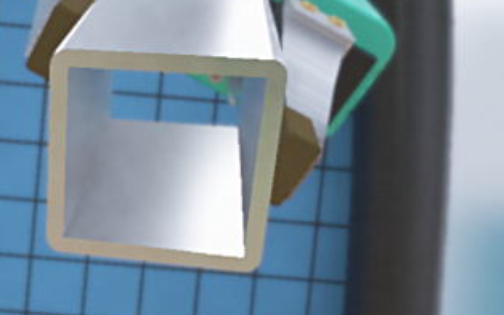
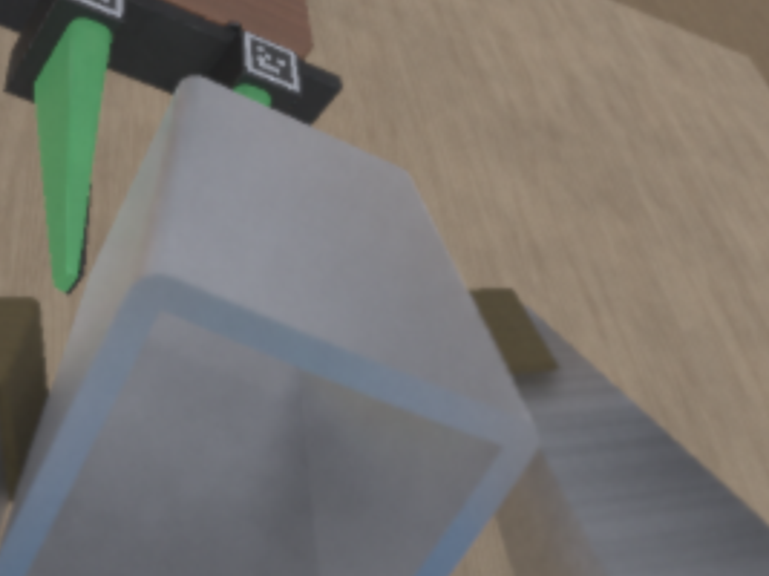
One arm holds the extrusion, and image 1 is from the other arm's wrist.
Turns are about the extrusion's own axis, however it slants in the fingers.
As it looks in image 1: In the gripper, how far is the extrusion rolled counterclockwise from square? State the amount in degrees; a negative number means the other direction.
+26.2
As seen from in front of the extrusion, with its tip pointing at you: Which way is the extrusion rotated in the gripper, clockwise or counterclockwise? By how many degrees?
26.2° counterclockwise
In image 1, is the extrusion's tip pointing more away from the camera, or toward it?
Toward
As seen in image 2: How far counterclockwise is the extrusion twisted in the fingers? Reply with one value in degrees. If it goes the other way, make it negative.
-26.2
